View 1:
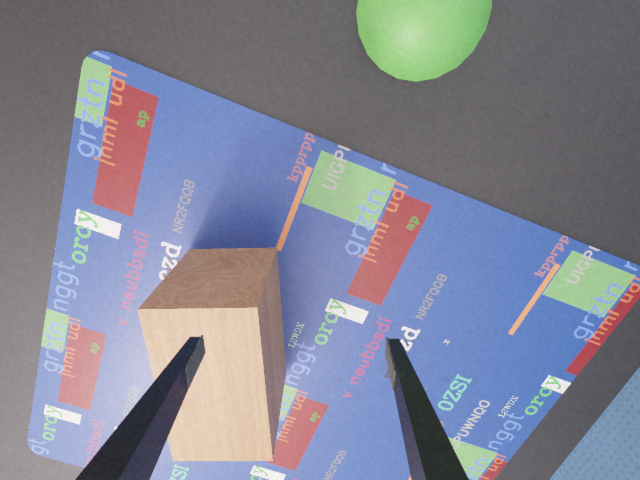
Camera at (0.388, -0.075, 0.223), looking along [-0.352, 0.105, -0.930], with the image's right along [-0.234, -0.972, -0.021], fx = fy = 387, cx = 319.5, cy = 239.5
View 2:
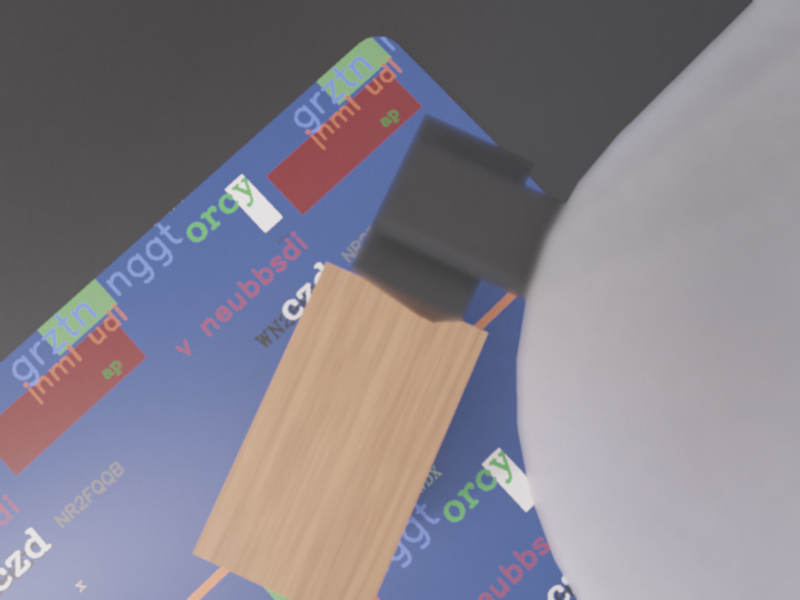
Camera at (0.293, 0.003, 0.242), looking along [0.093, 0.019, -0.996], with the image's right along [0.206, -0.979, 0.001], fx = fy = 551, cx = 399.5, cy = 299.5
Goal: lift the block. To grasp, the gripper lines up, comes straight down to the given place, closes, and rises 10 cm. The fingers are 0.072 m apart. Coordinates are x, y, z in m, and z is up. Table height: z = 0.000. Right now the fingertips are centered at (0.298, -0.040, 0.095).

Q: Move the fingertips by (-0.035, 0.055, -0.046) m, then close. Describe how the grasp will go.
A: It's held firmly, and lifts cleanly.

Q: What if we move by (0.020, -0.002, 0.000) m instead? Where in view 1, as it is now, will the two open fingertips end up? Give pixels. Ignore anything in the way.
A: (191, 298) and (381, 300)

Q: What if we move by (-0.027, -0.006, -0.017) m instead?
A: (247, 366) and (403, 368)

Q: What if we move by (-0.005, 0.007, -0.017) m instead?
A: (204, 332) and (366, 333)

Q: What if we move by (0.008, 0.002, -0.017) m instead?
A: (206, 305) and (373, 307)

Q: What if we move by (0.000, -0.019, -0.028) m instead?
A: (260, 299) and (417, 300)

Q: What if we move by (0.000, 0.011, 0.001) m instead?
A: (177, 350) and (357, 352)

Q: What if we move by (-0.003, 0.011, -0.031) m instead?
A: (204, 313) and (354, 314)

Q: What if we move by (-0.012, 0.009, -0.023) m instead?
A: (210, 337) and (365, 339)
